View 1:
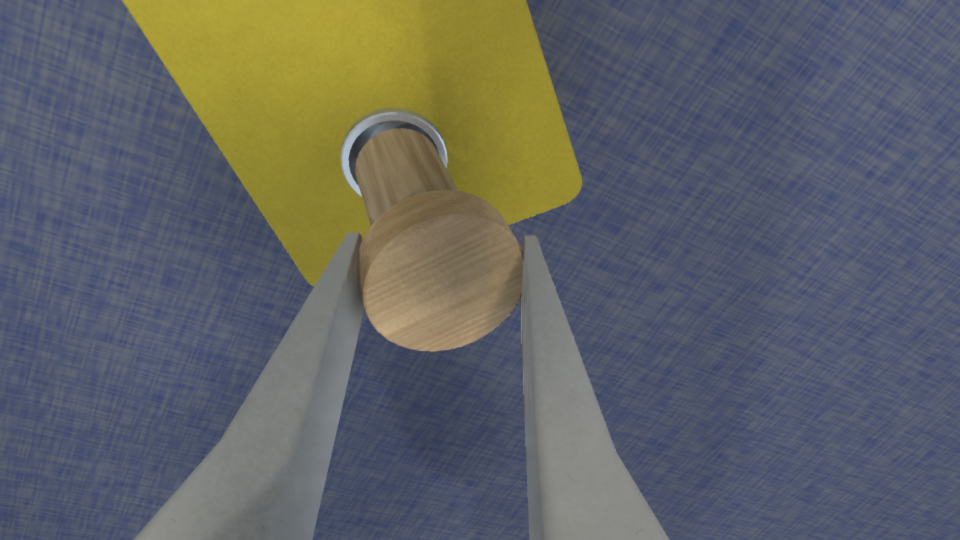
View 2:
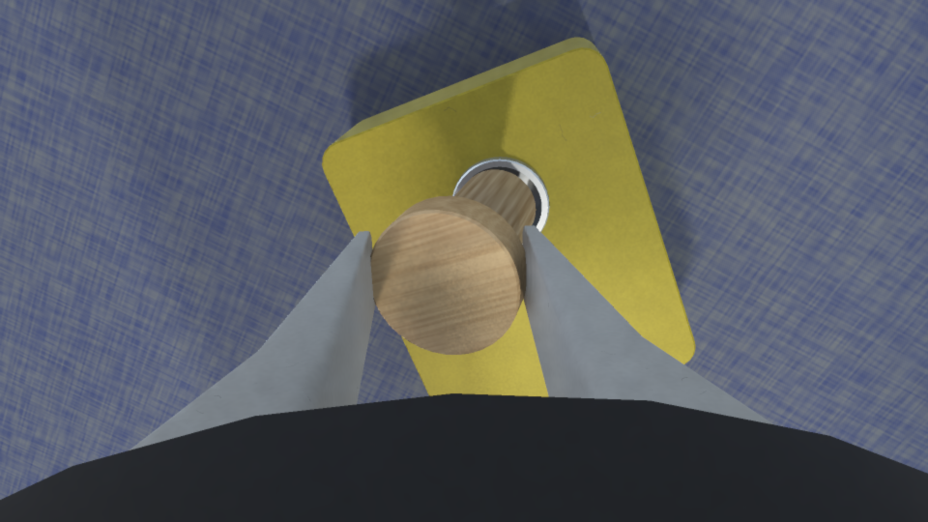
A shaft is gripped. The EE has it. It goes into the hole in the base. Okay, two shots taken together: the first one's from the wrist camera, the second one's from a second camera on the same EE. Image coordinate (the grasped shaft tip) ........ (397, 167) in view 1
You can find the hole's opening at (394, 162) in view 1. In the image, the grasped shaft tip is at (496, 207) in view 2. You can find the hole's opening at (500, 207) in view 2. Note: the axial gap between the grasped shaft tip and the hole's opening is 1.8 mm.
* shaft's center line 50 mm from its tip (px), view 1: (446, 286)
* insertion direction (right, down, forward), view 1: [-0.12, -0.58, 0.81]
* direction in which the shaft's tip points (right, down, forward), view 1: [-0.27, -0.56, 0.79]
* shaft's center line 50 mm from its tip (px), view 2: (442, 284)
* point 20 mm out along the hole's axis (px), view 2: (495, 233)
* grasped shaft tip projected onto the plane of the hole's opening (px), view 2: (497, 205)
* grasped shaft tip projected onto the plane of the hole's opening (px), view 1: (397, 164)
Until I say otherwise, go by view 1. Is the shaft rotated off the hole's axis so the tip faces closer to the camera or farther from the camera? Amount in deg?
farther, 1 degree
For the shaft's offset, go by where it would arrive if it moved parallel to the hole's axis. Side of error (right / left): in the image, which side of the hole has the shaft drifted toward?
Right
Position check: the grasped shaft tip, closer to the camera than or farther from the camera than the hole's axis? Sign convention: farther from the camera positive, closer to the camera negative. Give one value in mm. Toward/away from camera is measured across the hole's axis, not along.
0.5
